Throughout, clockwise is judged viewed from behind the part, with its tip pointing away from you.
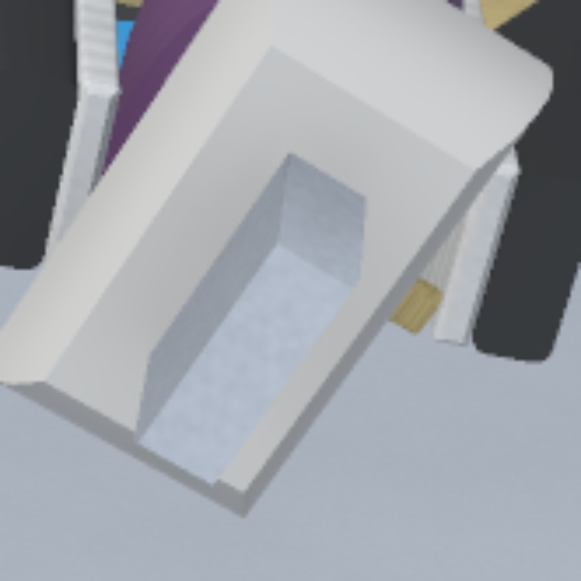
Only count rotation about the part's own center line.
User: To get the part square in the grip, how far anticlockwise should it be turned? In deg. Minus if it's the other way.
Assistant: -19

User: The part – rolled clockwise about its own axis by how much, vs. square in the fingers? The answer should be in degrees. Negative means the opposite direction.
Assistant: -19
